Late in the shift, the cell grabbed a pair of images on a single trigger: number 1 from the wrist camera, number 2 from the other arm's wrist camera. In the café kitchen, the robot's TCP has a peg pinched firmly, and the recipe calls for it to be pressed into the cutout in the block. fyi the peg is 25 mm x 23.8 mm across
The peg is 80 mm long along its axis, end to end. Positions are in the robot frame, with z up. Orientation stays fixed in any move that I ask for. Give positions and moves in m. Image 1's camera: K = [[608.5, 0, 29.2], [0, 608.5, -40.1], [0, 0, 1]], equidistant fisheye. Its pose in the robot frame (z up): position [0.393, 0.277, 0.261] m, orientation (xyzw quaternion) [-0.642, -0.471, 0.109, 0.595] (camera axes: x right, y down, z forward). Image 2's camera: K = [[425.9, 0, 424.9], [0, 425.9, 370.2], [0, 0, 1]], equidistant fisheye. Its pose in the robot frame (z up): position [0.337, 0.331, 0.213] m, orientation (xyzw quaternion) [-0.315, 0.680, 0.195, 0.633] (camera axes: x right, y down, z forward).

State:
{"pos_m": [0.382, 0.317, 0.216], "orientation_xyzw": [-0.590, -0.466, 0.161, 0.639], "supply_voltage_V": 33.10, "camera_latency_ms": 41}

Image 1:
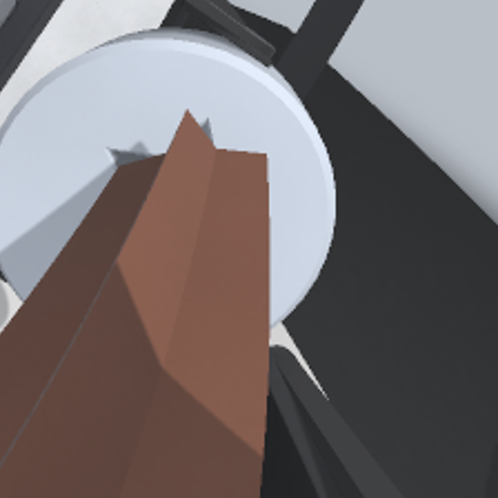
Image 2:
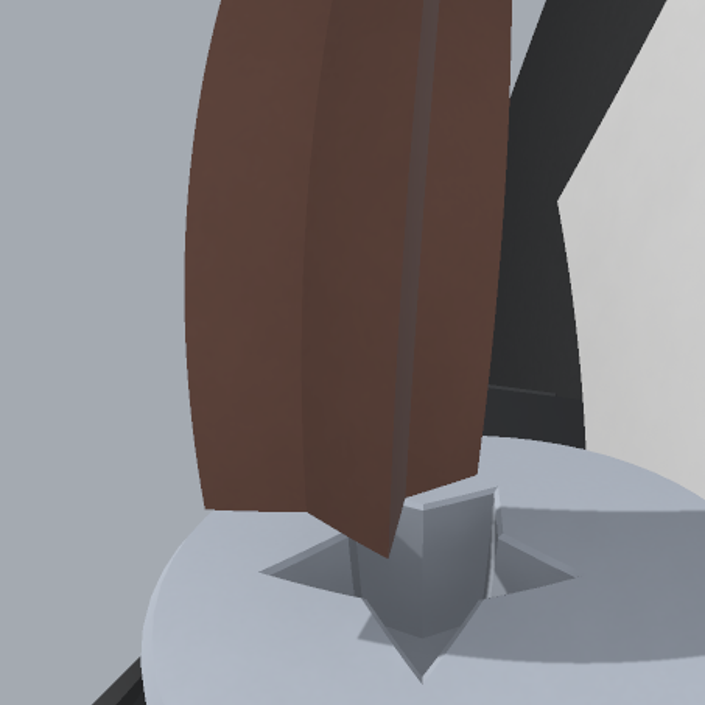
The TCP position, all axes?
[0.382, 0.317, 0.216]
